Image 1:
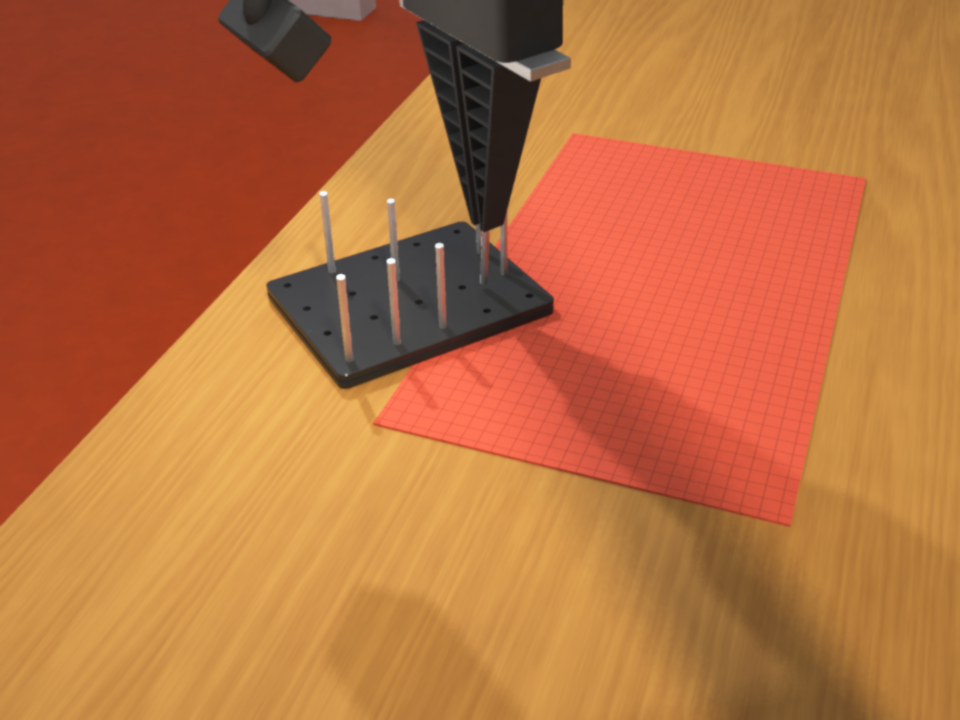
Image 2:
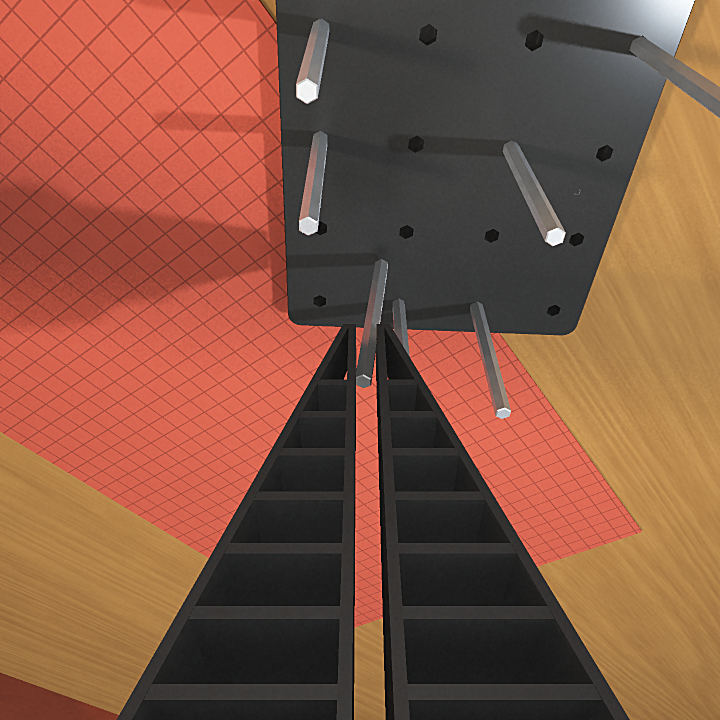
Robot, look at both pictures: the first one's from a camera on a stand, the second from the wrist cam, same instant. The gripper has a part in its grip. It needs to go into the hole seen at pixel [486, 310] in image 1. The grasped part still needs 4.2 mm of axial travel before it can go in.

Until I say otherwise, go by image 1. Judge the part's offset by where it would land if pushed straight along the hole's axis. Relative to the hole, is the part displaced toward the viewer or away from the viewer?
Away from the viewer
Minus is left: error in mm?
-1.7 mm
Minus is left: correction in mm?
1.7 mm
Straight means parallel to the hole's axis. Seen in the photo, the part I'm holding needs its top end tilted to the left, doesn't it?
Yes
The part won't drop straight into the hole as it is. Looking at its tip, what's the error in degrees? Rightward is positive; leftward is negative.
-2°
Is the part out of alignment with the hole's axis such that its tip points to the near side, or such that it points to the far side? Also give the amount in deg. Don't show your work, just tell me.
far side, 6 degrees
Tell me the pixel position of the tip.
(483,282)
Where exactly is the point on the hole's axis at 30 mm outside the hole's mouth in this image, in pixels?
(486,267)
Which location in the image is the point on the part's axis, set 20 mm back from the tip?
(484,256)
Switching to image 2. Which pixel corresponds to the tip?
(381,264)
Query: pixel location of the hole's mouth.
(320,228)
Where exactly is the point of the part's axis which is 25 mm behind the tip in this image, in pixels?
(375,306)
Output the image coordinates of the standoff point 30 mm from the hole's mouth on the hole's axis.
(314,277)
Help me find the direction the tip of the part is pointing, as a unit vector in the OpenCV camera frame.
[0.11, -0.63, 0.77]
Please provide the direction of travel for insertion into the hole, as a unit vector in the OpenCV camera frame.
[0.00, -0.65, 0.76]
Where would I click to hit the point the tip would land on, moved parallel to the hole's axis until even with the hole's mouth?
(381,258)
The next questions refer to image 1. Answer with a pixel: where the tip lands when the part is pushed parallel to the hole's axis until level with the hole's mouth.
(483,288)
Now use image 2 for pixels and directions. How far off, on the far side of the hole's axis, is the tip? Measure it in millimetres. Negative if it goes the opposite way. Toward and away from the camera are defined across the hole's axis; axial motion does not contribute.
10.9
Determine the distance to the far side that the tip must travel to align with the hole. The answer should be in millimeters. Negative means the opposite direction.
-10.9
